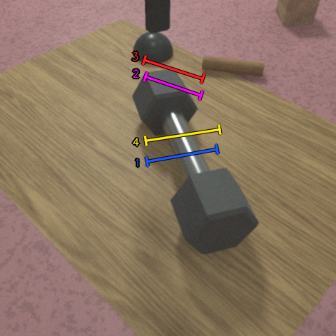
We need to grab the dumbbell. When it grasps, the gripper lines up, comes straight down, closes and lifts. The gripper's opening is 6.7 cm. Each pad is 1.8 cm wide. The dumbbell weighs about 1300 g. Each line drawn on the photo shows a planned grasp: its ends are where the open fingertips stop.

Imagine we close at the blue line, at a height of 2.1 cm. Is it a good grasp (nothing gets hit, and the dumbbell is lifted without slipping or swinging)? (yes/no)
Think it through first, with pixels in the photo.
Open fingertips: [147, 161] and [217, 149]
Way in: clear.
The fingers overlap it by 1.7 cm from their tips.
Width at the pads: 2.4 cm
Once gripped, the pads press on it head-on.
Weight: about 1300 g
Center of mass: [185, 149], 0.2 cm horizontally from the middle of where it's gripped
The pads can hold that.
Answer: yes
